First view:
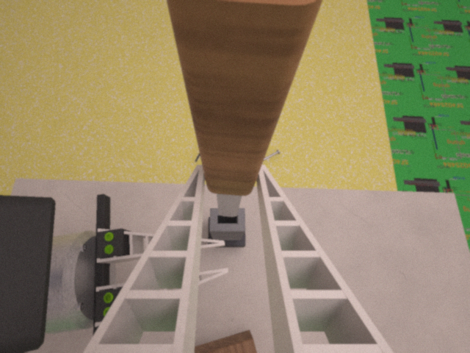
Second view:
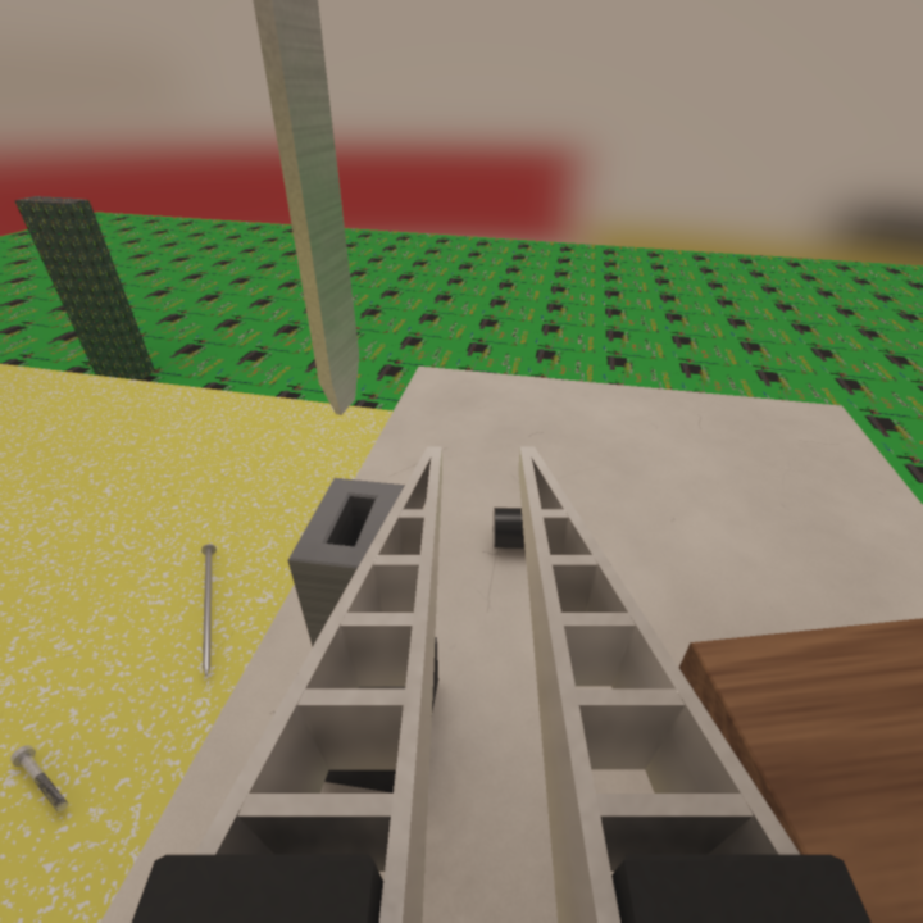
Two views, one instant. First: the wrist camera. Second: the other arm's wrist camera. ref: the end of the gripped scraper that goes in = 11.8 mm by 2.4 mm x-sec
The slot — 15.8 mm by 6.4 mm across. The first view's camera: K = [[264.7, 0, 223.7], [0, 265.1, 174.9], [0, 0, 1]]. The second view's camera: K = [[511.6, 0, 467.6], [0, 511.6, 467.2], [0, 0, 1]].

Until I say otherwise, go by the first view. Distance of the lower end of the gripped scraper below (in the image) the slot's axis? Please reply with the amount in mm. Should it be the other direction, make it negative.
+2.5
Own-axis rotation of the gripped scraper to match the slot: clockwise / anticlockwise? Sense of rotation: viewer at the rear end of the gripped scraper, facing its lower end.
anticlockwise
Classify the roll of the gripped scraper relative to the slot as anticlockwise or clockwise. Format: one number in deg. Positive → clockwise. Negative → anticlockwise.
+5
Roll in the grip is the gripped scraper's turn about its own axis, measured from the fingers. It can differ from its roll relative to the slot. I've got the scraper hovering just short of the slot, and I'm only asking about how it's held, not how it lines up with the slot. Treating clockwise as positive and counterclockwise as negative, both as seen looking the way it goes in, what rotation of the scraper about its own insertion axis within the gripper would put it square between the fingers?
-5°
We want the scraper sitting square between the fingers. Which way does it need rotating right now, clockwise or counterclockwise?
It needs rotating counterclockwise, by 5°.
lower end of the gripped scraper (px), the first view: (227, 215)
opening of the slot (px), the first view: (227, 219)
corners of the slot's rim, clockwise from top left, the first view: (217, 215), (237, 215), (237, 223), (217, 223)
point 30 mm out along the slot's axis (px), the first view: (228, 211)
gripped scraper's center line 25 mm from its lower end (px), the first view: (228, 207)
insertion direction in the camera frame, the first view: [0.00, 0.33, 0.94]
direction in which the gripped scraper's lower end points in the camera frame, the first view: [0.00, 0.33, 0.95]
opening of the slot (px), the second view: (351, 518)
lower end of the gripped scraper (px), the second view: (345, 406)
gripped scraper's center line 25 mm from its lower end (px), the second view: (326, 269)
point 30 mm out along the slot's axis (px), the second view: (332, 399)
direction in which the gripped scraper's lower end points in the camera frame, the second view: [-0.02, 0.80, 0.60]
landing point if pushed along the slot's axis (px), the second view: (362, 519)
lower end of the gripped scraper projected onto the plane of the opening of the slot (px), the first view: (227, 222)
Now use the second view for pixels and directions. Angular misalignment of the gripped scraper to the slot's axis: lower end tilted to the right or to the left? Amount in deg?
0 degrees
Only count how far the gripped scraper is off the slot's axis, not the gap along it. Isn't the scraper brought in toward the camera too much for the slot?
Yes
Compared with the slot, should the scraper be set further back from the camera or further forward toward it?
Further back
